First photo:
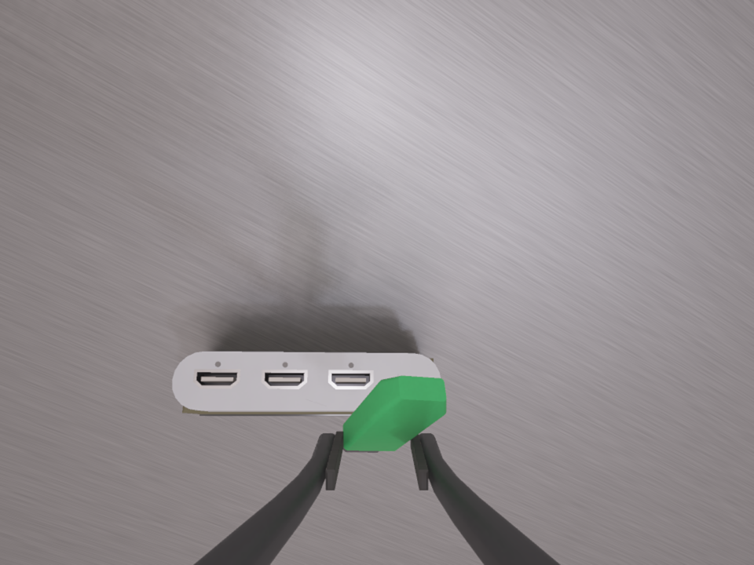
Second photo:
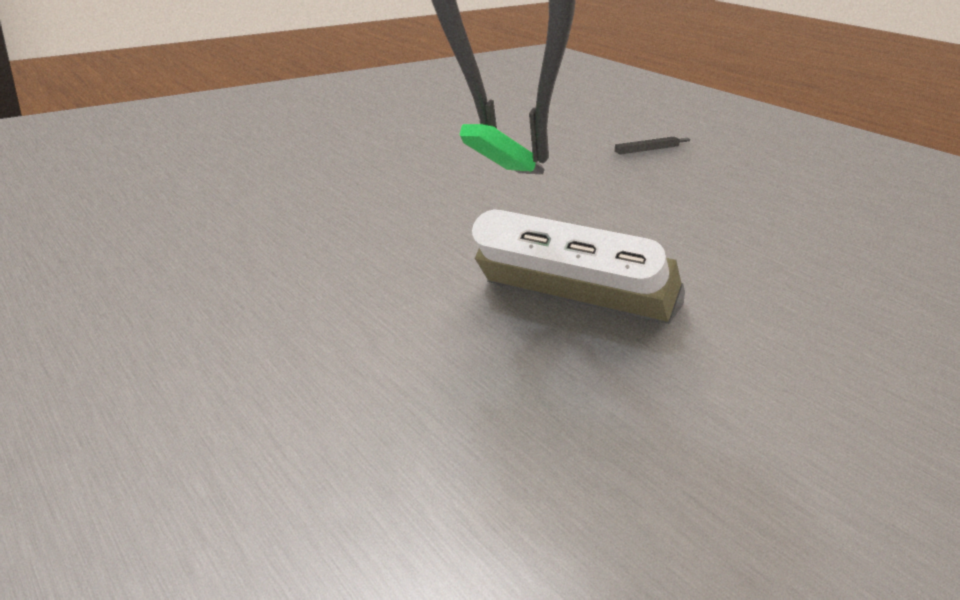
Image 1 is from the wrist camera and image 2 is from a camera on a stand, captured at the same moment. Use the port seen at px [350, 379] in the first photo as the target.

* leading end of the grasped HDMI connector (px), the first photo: (361, 444)
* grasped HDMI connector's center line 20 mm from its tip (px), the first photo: (381, 426)
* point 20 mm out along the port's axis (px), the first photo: (351, 373)
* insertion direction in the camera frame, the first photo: [-0.07, 0.29, 0.95]
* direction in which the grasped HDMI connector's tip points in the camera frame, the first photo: [-0.30, 0.53, 0.79]
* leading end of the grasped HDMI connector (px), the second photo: (532, 169)
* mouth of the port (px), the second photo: (535, 237)
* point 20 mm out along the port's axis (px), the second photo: (524, 215)
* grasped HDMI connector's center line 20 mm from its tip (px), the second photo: (508, 154)
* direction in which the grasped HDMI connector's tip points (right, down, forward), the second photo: [0.58, 0.23, 0.78]
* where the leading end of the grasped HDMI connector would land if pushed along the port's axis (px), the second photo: (544, 198)
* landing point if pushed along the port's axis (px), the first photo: (358, 442)
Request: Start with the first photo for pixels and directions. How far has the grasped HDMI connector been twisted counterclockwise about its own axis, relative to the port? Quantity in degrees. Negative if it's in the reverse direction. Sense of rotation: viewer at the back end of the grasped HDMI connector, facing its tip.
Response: 0
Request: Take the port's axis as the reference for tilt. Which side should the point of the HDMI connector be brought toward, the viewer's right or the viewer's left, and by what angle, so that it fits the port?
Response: The viewer's right, 14°
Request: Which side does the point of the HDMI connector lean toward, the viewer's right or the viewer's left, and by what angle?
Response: The viewer's left, 14°
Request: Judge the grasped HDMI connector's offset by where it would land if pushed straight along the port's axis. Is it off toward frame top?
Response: No
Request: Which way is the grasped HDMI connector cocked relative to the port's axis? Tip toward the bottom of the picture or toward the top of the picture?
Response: down
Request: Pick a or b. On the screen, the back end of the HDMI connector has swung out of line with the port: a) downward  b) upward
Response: b
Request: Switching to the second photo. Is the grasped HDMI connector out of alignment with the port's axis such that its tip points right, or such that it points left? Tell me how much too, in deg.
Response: 21° right
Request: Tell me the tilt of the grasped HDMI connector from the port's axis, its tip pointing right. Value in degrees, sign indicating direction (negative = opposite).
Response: 21
